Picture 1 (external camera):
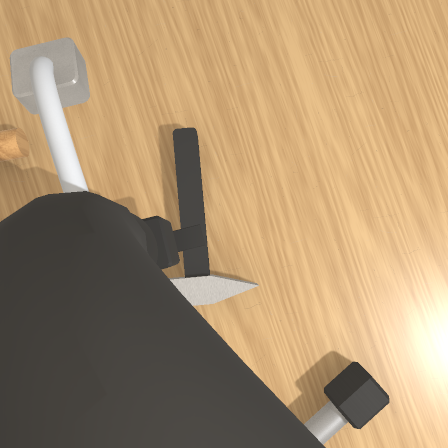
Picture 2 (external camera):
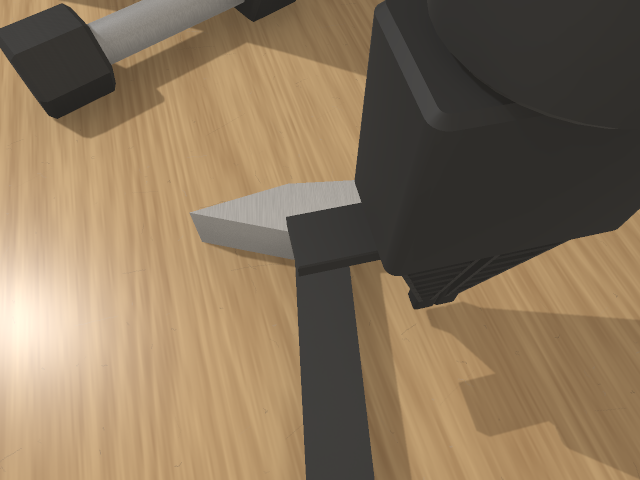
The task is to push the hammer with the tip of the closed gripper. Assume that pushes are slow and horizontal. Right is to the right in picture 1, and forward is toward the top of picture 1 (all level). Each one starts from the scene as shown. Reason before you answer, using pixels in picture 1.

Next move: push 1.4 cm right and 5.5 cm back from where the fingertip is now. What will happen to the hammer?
Center of mass: [194, 282]
Path: [147, 251] to [161, 307]
Looking along the push, its line passes 3.8 cm right of the center of mass.
Pushing on the right turns it counterclockwise.
Answer: It slides, and turns counterclockwise by about 30° (seen from above).

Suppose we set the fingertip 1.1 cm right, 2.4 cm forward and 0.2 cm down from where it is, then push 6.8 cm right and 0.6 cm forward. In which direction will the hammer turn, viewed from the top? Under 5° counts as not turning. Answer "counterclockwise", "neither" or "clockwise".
Center of mass: [194, 282]
Path: [159, 226] to [227, 220]
Looking along the push, its line passes 5.8 cm left of the center of mass.
Pushing on the left turns it clockwise.
Answer: clockwise

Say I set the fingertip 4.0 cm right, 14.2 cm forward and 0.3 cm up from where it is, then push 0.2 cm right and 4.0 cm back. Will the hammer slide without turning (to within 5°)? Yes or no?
Center of mass: [194, 282]
Path: [188, 109] to [189, 148]
Looking along the push, its line passes 0.1 cm left of the center of mass.
That leaves almost no lever to turn it.
Answer: Yes

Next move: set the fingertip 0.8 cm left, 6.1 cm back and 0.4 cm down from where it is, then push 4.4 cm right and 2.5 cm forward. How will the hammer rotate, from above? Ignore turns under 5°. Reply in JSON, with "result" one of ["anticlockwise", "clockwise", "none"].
Center of mass: [194, 282]
Path: [139, 313] to [184, 287]
Looking along the push, its line passes 0.1 cm left of the center of mass.
That leaves almost no lever to turn it.
Answer: {"result": "none"}
